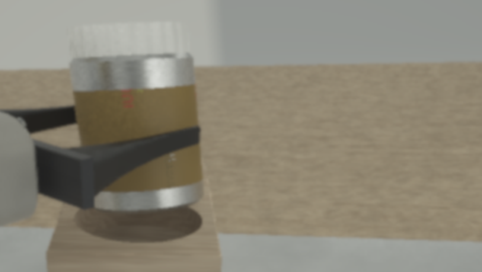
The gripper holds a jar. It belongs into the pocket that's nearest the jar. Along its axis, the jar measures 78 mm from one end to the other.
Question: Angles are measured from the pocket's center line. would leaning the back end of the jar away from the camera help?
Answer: no
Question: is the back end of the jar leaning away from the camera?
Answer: yes
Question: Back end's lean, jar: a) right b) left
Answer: b
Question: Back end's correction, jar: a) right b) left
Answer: a
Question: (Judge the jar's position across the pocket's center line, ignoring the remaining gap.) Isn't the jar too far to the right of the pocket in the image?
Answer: Yes
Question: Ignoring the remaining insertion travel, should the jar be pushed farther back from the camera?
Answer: No.
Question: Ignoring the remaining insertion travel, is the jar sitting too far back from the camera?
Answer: Yes.
